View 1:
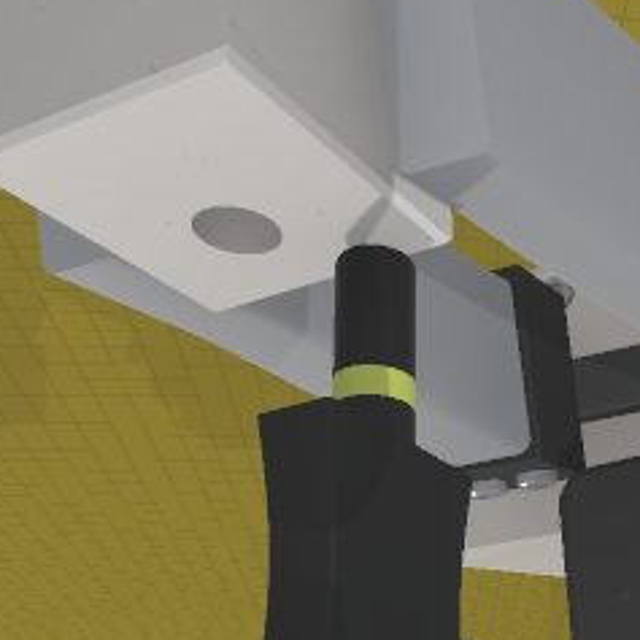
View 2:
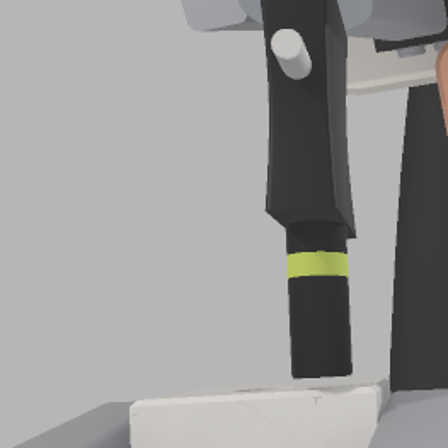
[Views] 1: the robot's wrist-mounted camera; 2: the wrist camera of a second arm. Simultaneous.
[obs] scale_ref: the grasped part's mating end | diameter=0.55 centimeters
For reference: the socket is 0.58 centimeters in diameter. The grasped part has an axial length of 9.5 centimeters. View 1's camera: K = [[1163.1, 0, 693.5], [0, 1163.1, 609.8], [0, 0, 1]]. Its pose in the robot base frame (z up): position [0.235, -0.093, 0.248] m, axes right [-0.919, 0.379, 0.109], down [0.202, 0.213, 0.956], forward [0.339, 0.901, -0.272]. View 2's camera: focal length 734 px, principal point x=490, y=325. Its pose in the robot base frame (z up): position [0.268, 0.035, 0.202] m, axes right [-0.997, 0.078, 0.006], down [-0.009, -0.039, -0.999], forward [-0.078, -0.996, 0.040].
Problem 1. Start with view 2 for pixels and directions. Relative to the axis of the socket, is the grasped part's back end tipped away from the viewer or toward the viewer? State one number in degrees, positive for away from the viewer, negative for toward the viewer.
+0.5

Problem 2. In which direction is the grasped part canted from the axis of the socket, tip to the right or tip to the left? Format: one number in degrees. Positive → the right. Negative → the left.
-0.3

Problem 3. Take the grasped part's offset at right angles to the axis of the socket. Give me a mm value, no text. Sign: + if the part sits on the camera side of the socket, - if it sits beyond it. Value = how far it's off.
7

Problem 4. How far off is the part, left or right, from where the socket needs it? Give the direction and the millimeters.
5 mm right

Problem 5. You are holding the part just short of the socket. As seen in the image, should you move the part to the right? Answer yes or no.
No
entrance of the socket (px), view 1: x=237, y=231
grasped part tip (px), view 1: x=376, y=264
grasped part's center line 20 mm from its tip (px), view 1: x=372, y=536
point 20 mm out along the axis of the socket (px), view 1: x=224, y=512
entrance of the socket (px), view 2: x=264, y=389
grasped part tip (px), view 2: x=322, y=377
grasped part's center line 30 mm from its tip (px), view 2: x=308, y=55
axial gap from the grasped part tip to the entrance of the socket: 1 mm
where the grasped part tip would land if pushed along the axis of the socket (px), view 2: x=323, y=388
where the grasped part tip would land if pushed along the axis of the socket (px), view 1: x=376, y=251
